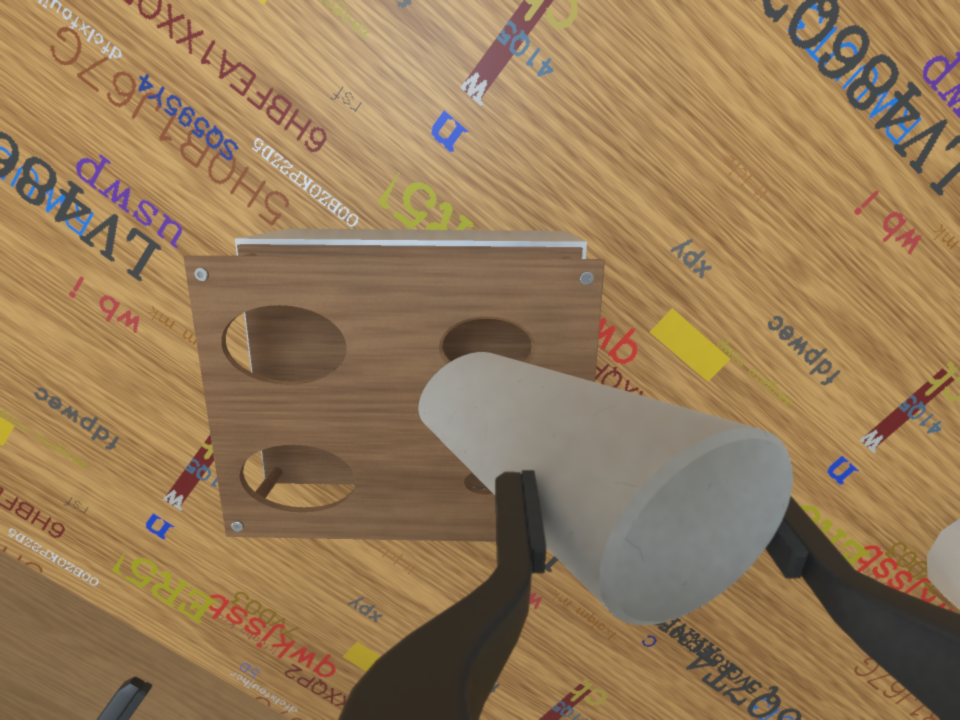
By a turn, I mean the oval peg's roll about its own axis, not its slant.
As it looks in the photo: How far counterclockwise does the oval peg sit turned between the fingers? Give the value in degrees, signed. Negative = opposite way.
33

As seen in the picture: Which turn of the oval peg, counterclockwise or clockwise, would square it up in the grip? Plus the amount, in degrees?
clockwise, 33 deg
